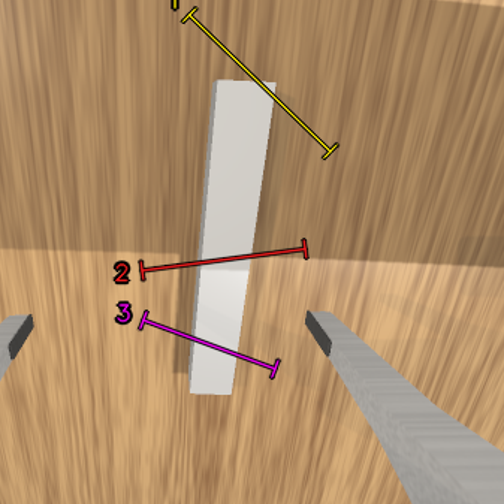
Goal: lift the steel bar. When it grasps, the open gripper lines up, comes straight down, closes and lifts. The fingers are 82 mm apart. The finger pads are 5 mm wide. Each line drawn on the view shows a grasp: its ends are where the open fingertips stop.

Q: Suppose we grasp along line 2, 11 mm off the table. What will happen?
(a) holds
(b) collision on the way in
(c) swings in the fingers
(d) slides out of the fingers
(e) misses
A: a
